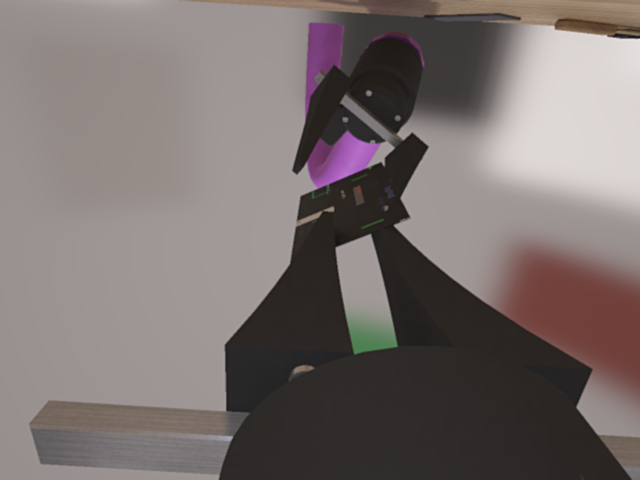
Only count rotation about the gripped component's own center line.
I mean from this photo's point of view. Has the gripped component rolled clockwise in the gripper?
No

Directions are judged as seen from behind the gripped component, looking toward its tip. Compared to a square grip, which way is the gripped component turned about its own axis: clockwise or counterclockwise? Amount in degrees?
28° counterclockwise

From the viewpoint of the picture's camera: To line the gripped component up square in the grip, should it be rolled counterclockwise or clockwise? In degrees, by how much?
28° clockwise
